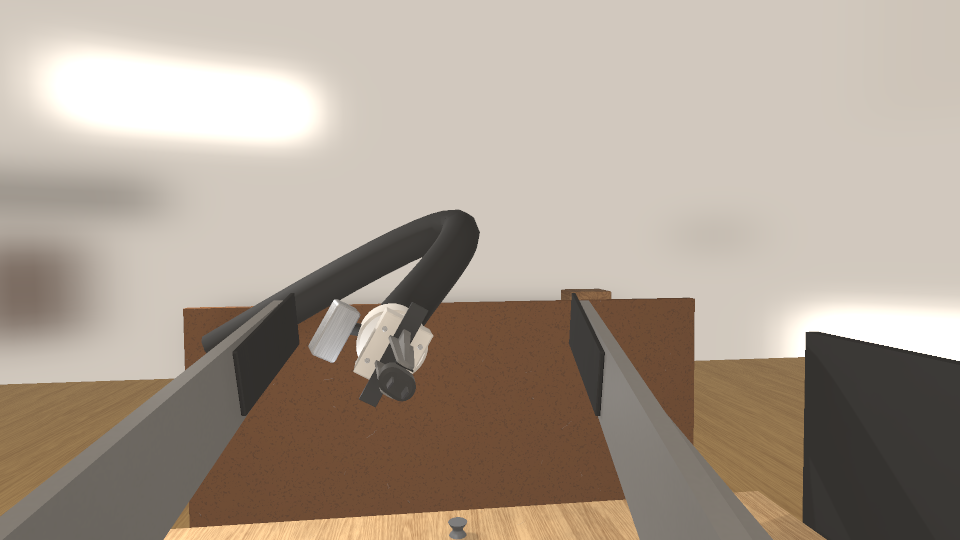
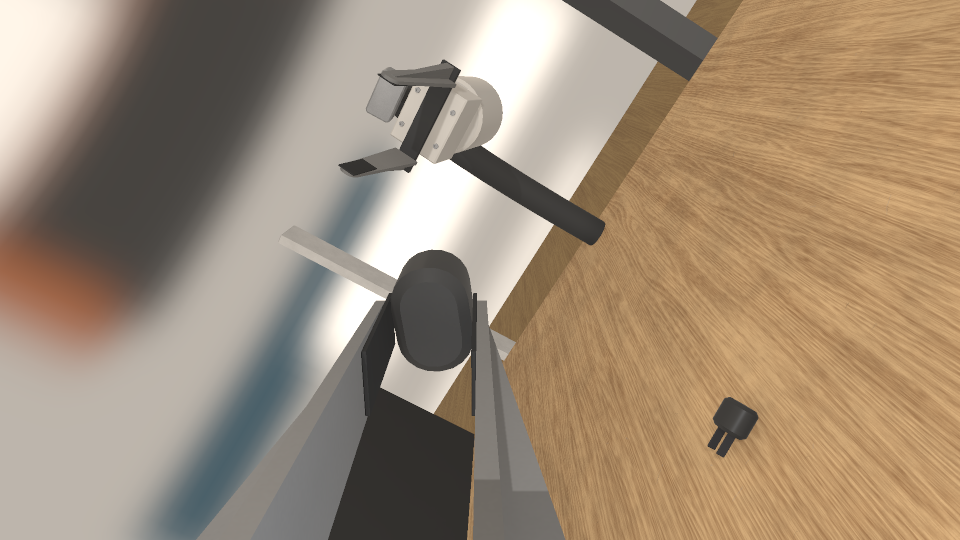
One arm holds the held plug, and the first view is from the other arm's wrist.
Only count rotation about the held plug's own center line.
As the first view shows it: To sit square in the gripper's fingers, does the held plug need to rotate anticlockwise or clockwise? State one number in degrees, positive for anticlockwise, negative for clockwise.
7.5
